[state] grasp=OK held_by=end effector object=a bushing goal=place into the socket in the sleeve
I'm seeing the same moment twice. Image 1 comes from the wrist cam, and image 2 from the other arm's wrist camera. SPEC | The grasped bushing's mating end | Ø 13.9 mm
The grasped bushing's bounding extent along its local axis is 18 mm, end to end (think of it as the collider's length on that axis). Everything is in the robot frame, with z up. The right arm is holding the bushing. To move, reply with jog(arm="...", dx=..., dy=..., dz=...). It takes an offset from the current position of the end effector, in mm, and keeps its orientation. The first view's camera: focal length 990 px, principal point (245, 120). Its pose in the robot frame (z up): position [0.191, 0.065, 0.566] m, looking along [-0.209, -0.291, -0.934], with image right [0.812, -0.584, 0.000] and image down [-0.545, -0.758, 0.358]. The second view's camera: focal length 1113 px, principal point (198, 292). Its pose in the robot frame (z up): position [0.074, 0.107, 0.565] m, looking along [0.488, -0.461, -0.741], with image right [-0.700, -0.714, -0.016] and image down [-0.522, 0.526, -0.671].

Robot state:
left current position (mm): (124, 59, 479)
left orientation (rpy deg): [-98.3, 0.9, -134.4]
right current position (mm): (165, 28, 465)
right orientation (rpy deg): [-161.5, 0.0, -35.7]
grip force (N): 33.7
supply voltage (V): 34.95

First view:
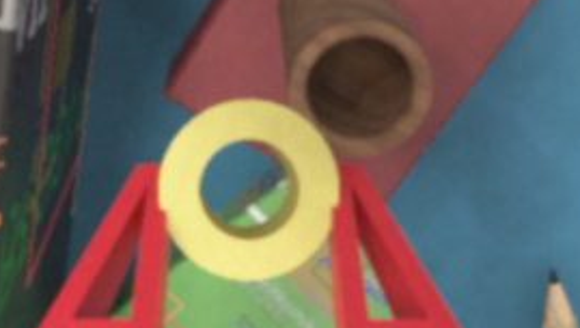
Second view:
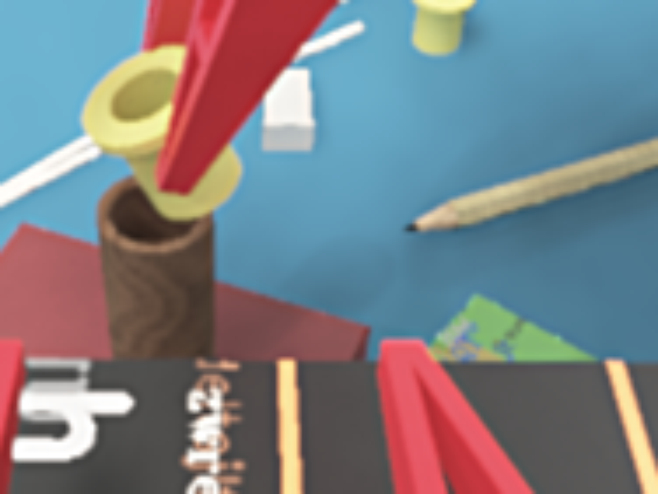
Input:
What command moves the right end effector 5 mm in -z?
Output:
jog(arm="right", dx=0, dy=0, dz=-5)
